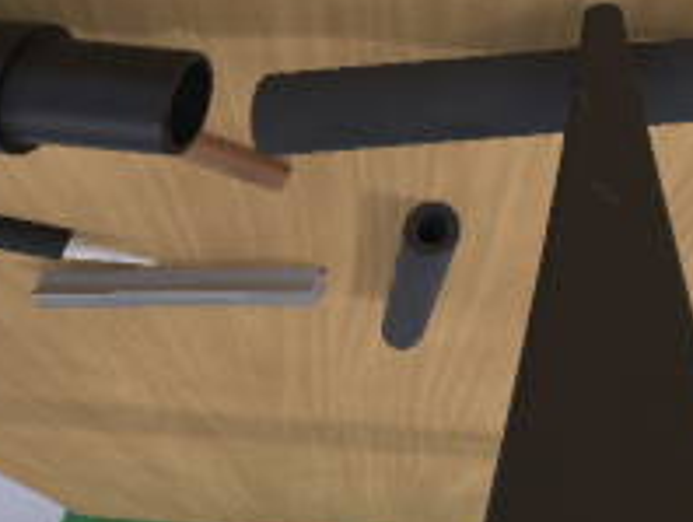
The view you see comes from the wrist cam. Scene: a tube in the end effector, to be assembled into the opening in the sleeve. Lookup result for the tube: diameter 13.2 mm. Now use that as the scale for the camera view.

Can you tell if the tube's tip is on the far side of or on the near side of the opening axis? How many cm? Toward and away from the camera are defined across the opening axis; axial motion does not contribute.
Near side, 0.04 cm

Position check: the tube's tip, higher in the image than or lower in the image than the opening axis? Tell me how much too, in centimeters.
Lower, 0.06 cm

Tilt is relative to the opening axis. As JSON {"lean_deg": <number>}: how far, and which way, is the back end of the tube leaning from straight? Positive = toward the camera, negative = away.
{"lean_deg": 8.0}

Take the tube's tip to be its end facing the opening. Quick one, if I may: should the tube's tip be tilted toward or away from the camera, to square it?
Toward

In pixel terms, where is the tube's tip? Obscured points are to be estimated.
(270, 114)

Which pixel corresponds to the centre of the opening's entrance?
(190, 103)

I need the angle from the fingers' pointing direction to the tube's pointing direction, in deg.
90.0°

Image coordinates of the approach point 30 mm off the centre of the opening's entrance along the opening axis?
(376, 121)

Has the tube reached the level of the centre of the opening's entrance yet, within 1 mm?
No

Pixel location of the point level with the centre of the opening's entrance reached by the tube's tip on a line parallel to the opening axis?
(188, 106)

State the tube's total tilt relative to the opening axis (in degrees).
12.5°
